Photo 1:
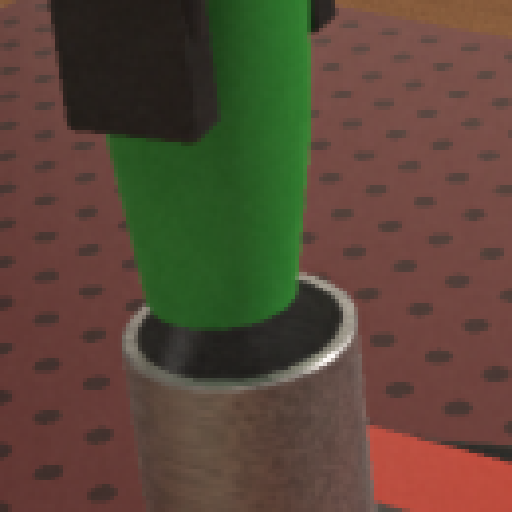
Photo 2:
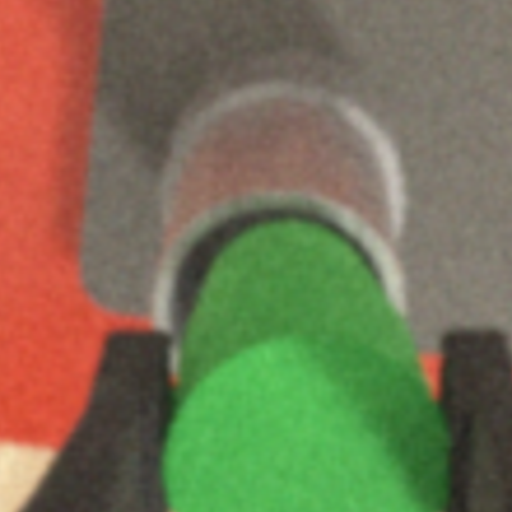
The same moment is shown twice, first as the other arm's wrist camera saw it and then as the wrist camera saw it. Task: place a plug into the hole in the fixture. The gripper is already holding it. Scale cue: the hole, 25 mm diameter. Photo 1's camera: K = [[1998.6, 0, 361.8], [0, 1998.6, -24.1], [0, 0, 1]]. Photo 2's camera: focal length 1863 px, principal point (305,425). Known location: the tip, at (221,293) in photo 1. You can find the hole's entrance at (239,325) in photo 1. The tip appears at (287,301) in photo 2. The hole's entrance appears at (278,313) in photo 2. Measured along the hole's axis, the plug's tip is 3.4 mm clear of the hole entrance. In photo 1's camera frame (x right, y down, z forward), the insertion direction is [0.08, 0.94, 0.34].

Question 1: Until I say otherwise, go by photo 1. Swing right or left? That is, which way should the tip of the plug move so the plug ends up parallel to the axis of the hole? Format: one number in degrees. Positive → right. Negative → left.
2
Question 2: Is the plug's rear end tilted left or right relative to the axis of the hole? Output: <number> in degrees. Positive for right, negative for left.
2
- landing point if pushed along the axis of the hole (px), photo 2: (288,291)
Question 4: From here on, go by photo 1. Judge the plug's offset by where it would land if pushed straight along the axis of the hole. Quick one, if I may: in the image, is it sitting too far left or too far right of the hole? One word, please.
left
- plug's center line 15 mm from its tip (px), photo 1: (212,179)
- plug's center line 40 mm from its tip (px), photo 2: (307,454)
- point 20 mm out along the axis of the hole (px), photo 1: (222,175)
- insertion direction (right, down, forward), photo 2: [0.00, -0.39, 0.92]
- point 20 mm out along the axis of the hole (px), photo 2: (275,379)
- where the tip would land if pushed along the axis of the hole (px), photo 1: (224,317)
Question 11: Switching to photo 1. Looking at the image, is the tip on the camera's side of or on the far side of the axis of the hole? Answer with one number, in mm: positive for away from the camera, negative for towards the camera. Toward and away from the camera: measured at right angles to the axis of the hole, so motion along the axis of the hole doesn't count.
2.3
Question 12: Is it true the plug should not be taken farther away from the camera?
Yes
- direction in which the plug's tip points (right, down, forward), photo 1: [0.04, 0.95, 0.31]
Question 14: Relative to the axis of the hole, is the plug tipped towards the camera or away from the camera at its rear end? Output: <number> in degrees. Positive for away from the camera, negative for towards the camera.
2
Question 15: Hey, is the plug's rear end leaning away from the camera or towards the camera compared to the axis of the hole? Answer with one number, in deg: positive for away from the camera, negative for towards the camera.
2
